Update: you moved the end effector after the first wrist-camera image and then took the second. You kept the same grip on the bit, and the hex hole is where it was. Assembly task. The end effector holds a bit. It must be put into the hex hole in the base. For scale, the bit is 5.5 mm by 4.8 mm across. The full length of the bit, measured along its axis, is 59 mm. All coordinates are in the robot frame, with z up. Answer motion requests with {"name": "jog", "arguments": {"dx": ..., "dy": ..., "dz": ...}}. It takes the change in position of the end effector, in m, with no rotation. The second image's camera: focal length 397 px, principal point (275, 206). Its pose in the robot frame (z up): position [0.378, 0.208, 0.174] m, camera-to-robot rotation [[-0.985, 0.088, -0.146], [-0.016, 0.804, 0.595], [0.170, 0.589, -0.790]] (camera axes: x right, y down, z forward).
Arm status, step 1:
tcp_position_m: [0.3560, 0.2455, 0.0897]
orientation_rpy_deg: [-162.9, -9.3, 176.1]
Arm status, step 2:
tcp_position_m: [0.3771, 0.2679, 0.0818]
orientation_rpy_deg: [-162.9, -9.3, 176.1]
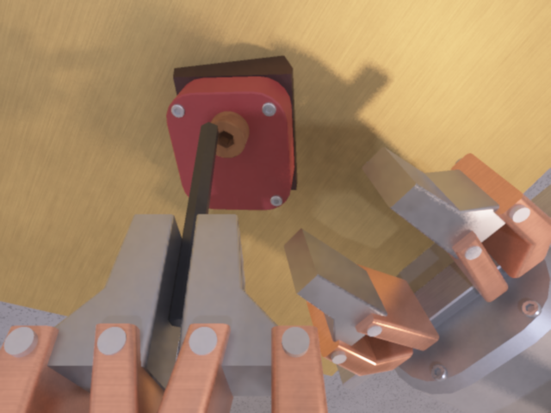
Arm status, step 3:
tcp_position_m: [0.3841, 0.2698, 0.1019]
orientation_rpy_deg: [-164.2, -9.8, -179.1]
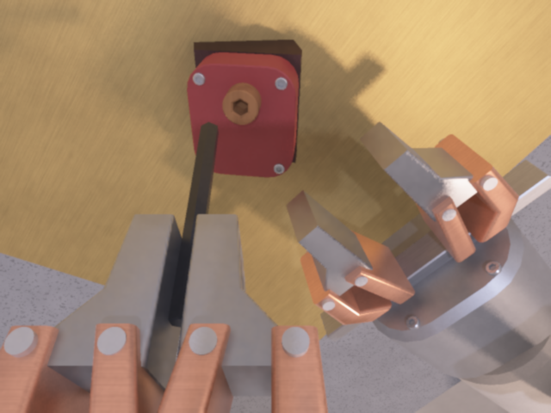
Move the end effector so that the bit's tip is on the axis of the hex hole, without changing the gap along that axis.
{"name": "jog", "arguments": {"dx": -0.0033, "dy": 0.0051, "dz": 0.0010}}

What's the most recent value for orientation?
[-164.2, -9.8, -179.1]
